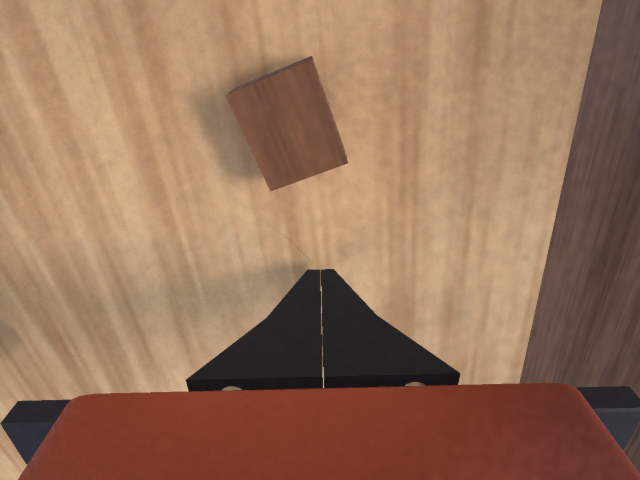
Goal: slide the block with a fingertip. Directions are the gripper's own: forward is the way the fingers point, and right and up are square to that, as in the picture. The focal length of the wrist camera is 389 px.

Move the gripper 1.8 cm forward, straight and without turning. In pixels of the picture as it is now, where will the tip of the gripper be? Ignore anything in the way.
(320, 251)

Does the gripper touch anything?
Yes
